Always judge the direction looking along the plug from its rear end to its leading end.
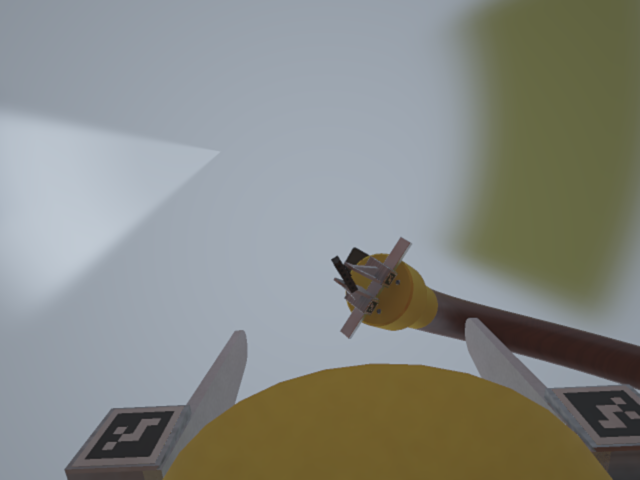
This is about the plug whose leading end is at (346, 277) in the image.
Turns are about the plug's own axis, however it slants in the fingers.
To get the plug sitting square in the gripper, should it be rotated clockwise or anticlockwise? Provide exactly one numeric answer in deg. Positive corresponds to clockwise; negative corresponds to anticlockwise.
26
